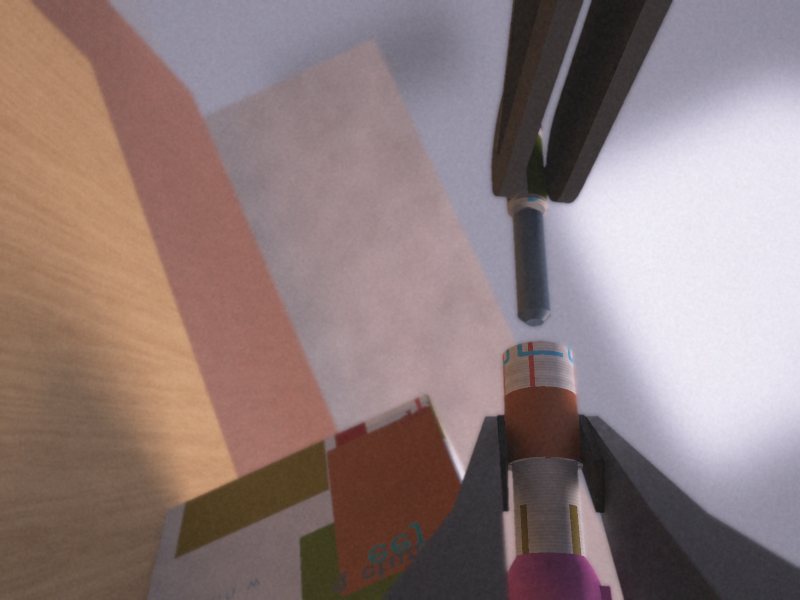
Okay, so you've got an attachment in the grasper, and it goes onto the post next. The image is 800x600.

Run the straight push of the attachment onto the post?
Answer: Yes. It's lined up and straight, so slide it straight on.
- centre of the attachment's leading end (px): [536, 354]
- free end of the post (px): [534, 322]
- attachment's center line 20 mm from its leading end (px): [544, 461]
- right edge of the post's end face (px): [544, 322]
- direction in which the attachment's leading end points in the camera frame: [0.04, -0.88, 0.48]
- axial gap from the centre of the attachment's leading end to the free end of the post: 6.6 mm
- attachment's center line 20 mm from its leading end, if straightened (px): [544, 461]
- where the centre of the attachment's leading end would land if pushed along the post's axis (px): [534, 322]
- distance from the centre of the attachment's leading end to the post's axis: 0.0 mm
